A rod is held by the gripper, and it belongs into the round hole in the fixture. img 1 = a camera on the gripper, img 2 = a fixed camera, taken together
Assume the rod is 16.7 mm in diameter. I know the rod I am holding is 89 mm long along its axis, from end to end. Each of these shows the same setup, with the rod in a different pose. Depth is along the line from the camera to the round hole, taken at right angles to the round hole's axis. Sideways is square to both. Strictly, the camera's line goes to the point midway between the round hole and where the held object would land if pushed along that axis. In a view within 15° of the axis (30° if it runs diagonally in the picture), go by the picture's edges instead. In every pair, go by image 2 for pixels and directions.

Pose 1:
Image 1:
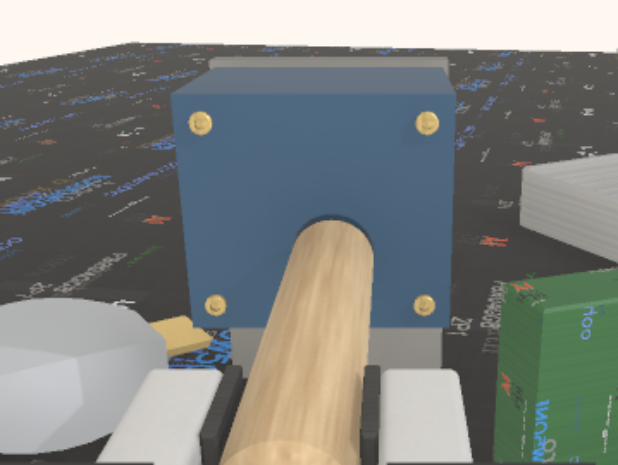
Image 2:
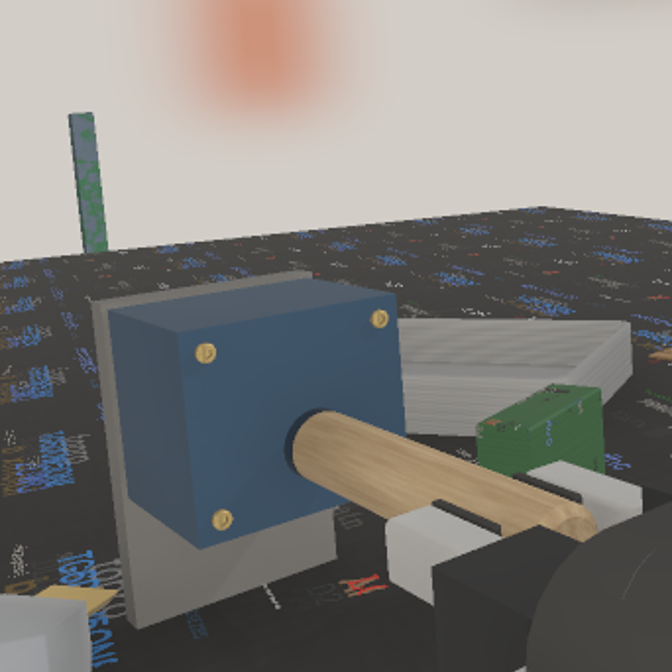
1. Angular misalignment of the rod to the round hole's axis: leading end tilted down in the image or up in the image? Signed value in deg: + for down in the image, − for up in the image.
0
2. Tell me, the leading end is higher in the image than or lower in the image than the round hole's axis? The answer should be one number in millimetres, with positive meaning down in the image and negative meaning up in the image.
-0.1
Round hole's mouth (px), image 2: (317, 443)
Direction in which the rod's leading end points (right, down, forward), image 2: [-0.65, -0.06, 0.76]

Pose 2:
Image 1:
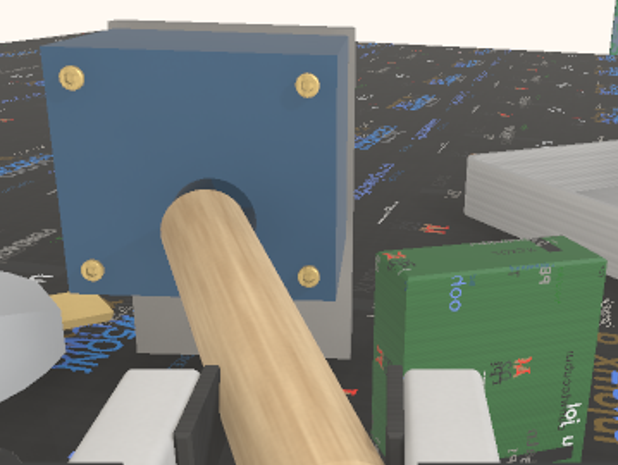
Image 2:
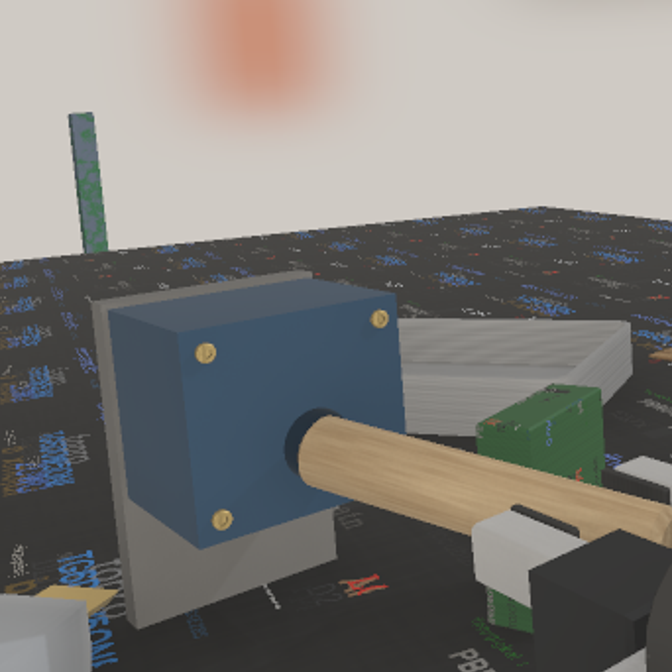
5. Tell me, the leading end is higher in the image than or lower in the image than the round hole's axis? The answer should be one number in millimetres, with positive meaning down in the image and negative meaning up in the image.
1.3
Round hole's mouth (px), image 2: (317, 443)
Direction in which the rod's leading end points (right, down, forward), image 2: [-0.88, -0.13, 0.47]

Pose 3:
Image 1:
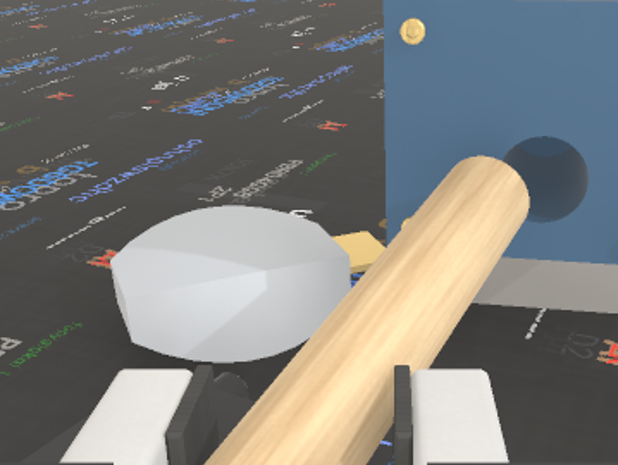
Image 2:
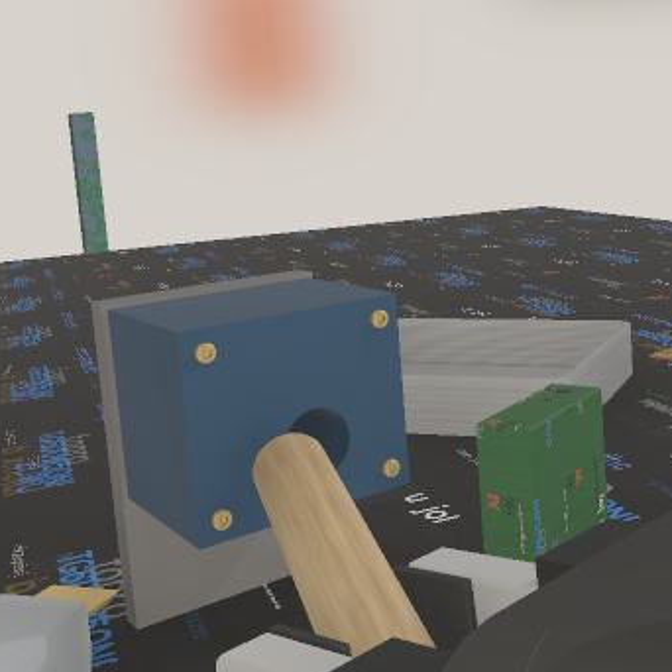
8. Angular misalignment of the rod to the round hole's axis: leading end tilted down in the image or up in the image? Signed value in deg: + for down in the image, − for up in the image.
-16
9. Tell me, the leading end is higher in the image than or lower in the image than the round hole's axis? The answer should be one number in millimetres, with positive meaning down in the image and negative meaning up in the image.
6.8
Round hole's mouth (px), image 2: (317, 443)
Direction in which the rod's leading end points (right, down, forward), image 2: [-0.43, -0.25, 0.87]

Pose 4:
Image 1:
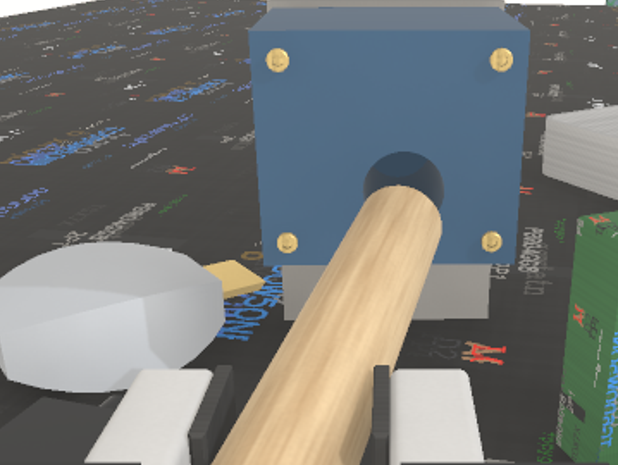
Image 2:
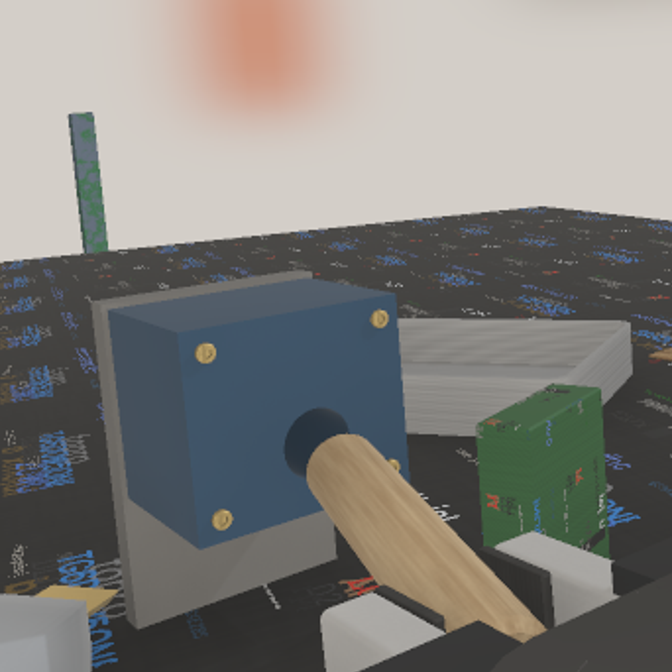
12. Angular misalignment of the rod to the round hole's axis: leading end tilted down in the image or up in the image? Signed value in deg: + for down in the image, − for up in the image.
-11
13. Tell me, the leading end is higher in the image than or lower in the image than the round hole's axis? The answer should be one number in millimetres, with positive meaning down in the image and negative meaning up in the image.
2.5
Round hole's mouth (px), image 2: (317, 443)
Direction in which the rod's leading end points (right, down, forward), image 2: [-0.47, -0.17, 0.87]
